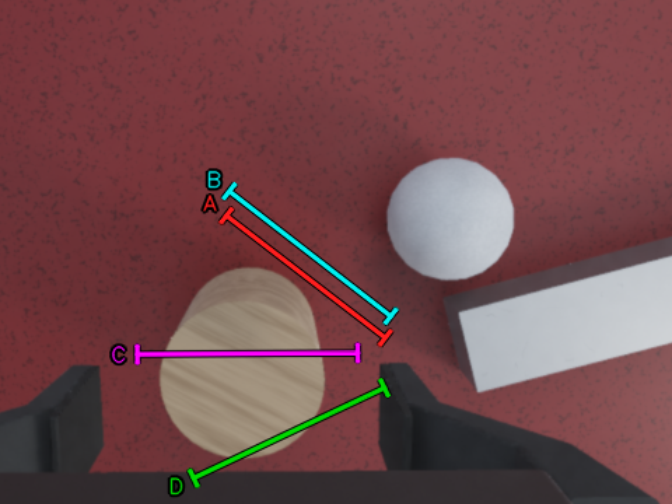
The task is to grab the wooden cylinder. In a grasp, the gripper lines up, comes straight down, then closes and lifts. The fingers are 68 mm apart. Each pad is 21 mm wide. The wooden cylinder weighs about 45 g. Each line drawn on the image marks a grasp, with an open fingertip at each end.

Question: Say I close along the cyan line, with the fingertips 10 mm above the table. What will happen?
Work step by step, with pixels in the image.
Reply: Open fingertips: (229, 191) and (390, 316)
Way in: clear.
Between the pads: nothing. They close 2 mm to the side of it.
Answer: The fingers miss it, and close on air.
